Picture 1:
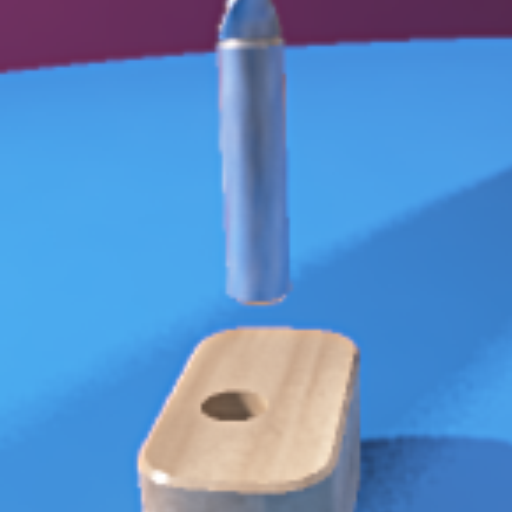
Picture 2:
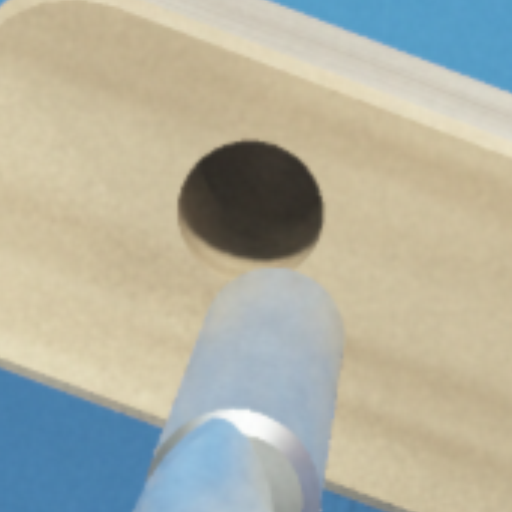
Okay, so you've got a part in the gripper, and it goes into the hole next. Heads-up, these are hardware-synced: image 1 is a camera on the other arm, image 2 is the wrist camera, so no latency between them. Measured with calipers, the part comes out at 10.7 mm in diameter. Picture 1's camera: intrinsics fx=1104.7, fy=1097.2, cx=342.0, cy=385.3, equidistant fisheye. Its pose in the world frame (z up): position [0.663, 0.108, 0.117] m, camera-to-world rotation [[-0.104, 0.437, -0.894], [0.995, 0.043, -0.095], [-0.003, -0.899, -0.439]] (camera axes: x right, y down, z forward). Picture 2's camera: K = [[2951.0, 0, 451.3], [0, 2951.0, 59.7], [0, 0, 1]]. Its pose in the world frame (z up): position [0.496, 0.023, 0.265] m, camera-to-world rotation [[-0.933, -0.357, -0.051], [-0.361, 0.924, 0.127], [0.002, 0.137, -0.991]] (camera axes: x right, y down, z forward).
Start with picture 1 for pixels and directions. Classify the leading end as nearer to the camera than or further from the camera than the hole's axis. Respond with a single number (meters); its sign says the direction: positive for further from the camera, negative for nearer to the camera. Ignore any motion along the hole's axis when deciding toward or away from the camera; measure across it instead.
0.0039

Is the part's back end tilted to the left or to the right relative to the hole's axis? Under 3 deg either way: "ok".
ok

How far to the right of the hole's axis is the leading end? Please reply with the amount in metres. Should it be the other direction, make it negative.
0.0051

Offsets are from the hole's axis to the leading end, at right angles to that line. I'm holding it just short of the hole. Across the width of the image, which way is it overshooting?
To the right.

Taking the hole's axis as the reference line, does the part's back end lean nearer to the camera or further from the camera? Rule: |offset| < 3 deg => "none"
none
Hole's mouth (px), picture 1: [234, 405]
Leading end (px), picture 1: [259, 296]
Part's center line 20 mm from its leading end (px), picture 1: [255, 184]
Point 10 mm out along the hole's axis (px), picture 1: [232, 353]
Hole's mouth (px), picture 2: [250, 212]
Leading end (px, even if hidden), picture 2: [274, 334]
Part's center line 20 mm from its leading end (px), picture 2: [257, 399]
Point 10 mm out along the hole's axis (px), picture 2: [242, 236]
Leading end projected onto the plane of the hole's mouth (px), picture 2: [287, 281]
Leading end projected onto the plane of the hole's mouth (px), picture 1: [263, 394]
